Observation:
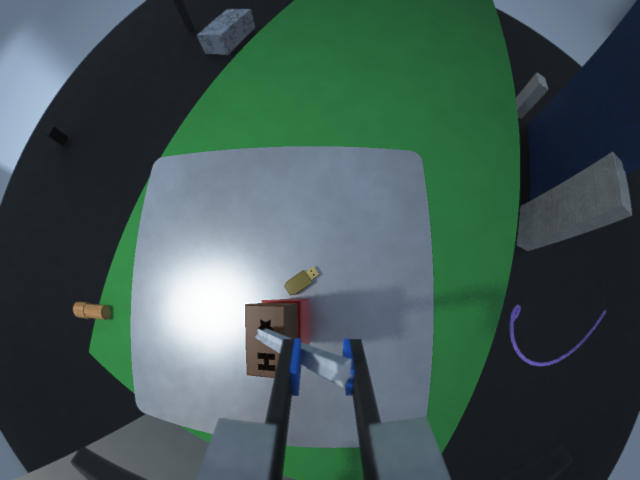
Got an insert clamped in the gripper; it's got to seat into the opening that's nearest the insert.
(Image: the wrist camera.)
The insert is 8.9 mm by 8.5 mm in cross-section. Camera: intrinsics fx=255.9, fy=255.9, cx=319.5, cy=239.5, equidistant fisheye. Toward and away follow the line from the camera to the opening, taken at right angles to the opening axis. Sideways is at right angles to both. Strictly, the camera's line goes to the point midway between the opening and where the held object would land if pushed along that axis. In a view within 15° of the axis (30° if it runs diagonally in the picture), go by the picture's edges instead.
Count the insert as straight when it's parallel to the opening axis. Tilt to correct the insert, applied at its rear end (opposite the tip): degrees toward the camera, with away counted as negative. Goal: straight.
-32°
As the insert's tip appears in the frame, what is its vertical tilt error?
Tip tilted up
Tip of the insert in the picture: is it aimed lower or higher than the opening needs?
higher
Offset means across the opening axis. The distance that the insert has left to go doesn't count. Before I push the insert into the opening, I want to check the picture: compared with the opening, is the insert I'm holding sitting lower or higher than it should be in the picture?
lower
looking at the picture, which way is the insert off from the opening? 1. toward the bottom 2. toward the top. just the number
1
